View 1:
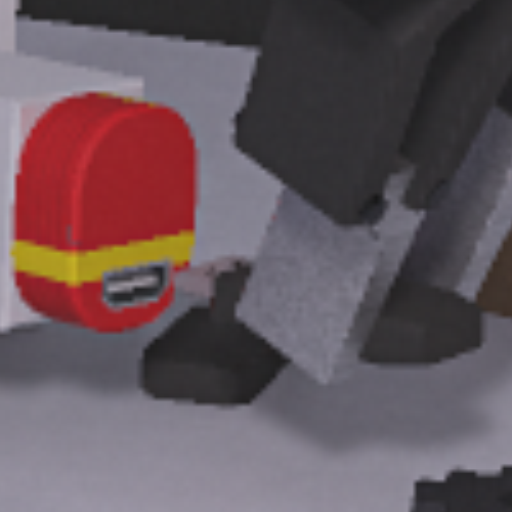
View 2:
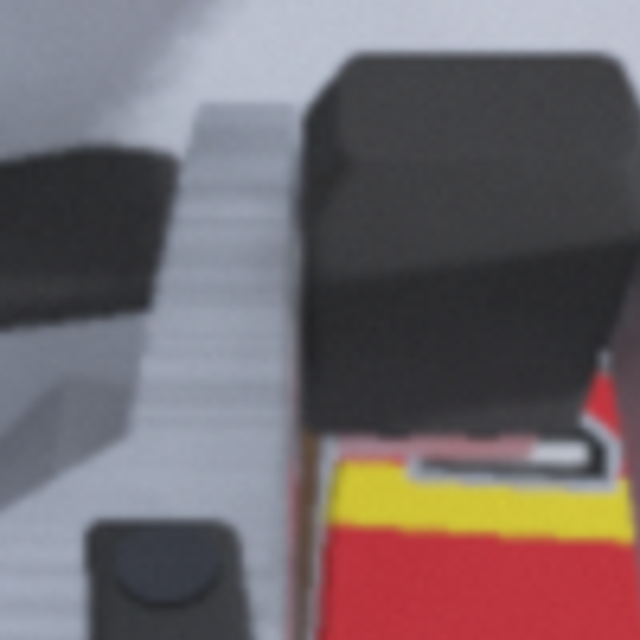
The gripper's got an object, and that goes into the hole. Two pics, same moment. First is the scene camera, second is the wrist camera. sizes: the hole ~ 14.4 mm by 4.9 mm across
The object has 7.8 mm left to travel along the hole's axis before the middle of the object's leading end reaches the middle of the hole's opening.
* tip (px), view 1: (203, 276)
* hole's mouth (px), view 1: (136, 285)
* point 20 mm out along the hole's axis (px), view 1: (234, 310)
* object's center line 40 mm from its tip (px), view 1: (411, 326)
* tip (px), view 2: (433, 430)
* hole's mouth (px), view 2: (514, 446)
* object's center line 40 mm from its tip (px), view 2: (475, 175)
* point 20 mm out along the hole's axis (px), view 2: (547, 345)
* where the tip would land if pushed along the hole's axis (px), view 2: (426, 466)
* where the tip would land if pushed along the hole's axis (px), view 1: (165, 266)

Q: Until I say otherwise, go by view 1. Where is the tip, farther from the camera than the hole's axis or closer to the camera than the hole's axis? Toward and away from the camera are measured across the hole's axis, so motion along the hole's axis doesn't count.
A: farther

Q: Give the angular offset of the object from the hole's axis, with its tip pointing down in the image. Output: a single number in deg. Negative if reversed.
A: 0.4

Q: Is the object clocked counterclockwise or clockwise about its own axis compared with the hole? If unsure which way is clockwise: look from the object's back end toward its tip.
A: counterclockwise

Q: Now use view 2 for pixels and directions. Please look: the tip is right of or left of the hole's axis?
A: left
